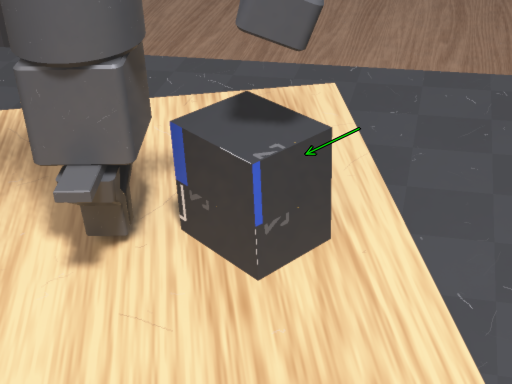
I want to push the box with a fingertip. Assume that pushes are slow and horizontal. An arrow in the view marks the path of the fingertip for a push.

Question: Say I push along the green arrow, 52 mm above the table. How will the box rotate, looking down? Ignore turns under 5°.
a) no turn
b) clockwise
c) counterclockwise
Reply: b
